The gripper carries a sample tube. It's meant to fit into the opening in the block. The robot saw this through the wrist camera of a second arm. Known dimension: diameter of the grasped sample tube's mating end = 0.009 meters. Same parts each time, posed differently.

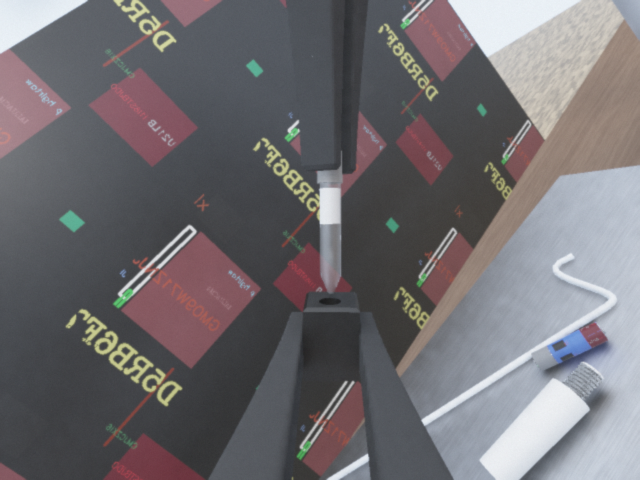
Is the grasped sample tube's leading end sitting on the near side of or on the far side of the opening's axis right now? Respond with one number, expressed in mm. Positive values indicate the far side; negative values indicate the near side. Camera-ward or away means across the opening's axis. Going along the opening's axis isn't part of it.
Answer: 4
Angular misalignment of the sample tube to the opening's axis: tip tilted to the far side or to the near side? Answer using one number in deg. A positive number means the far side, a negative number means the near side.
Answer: -9
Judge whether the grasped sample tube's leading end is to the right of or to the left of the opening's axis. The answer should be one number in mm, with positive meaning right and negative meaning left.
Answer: 1
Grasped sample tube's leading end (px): (331, 293)
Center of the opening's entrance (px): (329, 301)
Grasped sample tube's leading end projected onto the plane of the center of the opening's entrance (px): (331, 298)
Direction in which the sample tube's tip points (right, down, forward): [0.01, 1.00, 0.03]

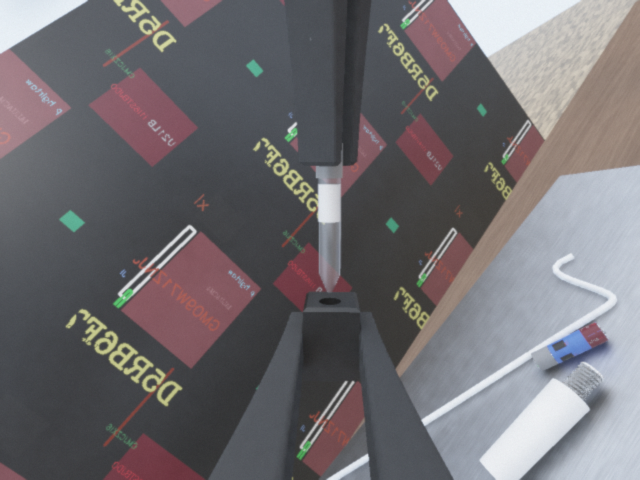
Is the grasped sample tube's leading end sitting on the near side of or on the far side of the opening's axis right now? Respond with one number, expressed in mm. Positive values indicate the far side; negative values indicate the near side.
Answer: 0
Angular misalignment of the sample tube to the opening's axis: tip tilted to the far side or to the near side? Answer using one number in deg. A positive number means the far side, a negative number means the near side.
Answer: 0
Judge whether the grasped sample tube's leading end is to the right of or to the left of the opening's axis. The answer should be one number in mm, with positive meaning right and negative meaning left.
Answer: 0
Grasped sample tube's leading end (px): (329, 291)
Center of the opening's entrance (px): (329, 301)
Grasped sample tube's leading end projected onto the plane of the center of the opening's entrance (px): (329, 301)
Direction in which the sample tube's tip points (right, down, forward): [0.00, 0.98, 0.18]
